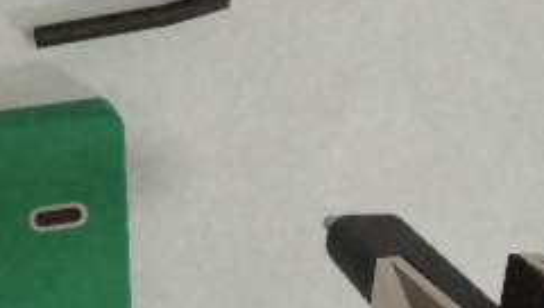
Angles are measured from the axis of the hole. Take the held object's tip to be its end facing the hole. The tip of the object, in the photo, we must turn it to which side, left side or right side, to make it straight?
left
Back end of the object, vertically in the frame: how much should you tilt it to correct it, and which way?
5°, down
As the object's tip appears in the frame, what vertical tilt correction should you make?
Tip tilted up
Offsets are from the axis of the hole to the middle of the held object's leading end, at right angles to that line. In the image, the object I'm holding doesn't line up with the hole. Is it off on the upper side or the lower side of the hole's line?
upper
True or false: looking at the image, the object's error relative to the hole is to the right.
True
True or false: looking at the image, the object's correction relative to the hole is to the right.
False
